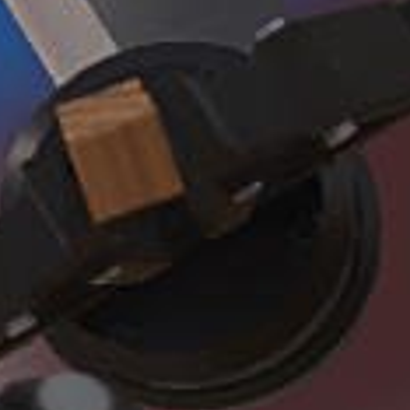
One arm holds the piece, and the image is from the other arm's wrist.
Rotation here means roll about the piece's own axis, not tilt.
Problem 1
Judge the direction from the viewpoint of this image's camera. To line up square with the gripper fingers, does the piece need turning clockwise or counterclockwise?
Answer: counterclockwise
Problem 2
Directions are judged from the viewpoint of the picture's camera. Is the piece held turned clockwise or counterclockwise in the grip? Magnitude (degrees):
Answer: clockwise, 13°
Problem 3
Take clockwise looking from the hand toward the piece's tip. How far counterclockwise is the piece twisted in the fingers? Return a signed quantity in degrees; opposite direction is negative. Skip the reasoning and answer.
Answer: 13
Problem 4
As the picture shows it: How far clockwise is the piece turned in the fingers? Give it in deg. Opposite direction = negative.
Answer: 13
